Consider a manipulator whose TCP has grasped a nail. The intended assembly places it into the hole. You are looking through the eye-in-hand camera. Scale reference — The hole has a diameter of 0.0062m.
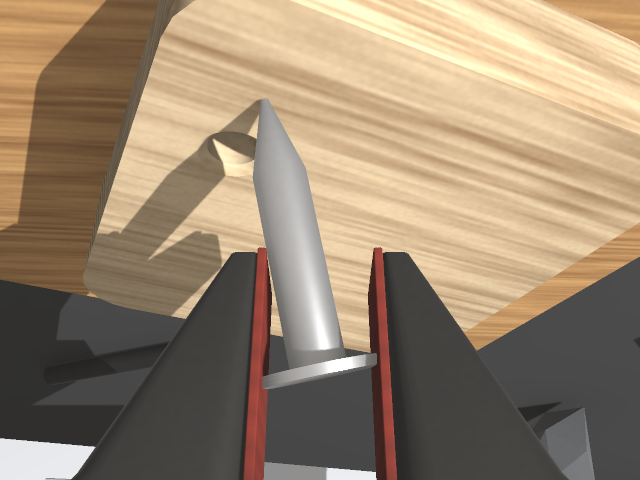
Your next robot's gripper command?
Tilt the nail's back end 14° left and 16° toward the camera, pivoting on its tip. Shift the nail 3.0 mm left and 9.9 mm away from the camera. Then slide it straight in.
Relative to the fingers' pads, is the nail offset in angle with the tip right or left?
Left
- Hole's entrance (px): (233, 154)
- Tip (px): (264, 100)
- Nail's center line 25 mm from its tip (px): (311, 333)
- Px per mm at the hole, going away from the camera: 5.4
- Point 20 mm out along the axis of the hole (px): (219, 307)
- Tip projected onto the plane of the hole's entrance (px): (264, 98)
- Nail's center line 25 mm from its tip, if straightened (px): (251, 315)
